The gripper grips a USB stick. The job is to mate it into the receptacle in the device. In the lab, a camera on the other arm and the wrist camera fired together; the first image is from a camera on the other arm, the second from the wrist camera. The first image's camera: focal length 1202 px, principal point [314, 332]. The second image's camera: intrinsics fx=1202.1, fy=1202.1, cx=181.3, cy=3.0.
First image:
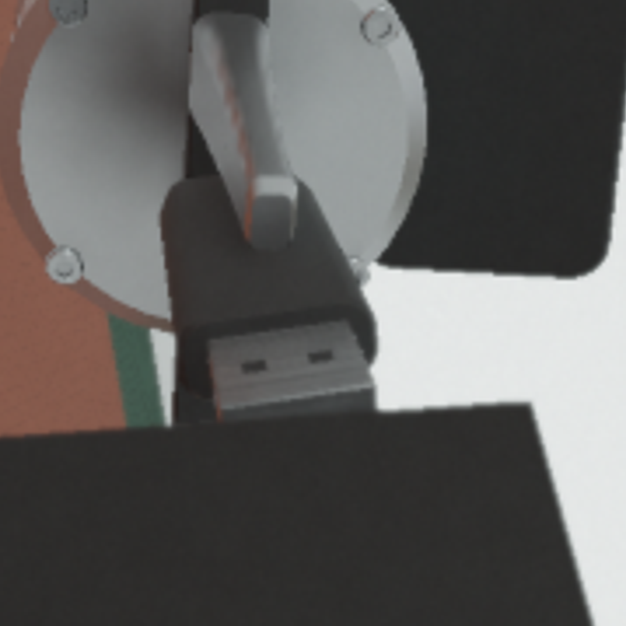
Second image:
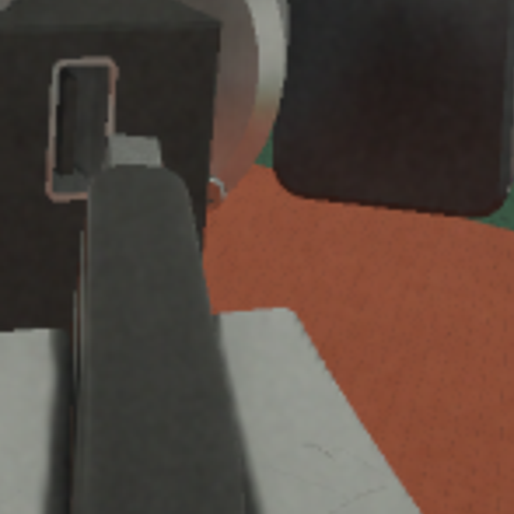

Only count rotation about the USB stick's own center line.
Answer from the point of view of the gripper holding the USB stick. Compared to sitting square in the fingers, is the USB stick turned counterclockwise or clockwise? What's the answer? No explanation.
clockwise

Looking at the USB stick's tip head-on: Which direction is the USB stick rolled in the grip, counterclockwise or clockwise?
counterclockwise
